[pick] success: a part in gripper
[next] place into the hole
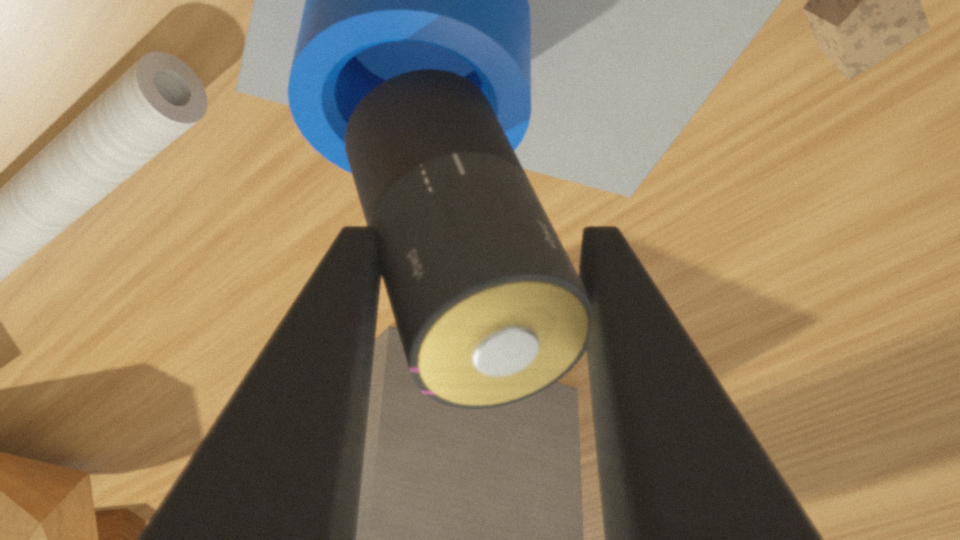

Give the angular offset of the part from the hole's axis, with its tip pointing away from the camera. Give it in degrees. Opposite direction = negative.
12

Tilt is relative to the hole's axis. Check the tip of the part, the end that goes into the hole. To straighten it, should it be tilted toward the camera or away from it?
Toward the camera

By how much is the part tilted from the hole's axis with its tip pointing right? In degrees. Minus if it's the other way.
-16

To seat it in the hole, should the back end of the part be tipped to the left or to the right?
left

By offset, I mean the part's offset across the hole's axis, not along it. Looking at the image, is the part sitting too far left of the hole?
No

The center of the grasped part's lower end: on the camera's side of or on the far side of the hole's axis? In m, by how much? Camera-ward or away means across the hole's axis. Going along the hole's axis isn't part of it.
far side, 0.0005 m
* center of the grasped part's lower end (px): [420, 135]
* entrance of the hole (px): [410, 108]
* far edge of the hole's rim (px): [405, 160]
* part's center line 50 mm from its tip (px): [504, 347]
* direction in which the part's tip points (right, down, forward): [-0.27, -0.67, 0.69]
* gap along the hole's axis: 0.0055 m
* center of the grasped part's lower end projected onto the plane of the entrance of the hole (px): [422, 112]
